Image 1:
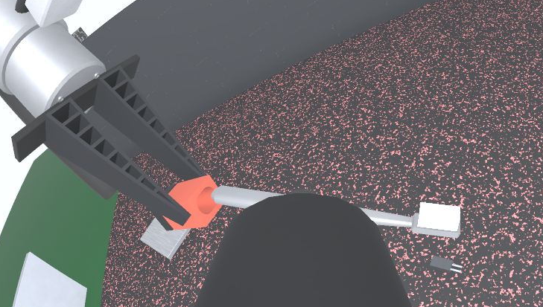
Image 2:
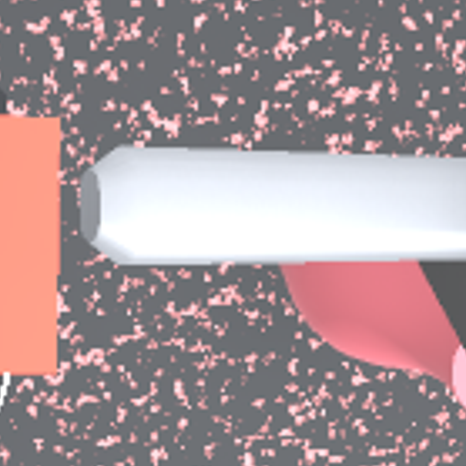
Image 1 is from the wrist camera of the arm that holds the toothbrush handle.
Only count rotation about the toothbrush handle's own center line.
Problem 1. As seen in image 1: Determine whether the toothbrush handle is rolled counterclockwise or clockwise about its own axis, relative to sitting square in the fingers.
counterclockwise

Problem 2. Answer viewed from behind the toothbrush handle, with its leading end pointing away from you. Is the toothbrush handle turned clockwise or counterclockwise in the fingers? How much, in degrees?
20° counterclockwise

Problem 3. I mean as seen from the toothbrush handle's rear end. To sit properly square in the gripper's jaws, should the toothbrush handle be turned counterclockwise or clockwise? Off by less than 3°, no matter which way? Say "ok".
clockwise

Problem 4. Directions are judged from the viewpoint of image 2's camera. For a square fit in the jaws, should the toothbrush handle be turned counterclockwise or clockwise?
counterclockwise
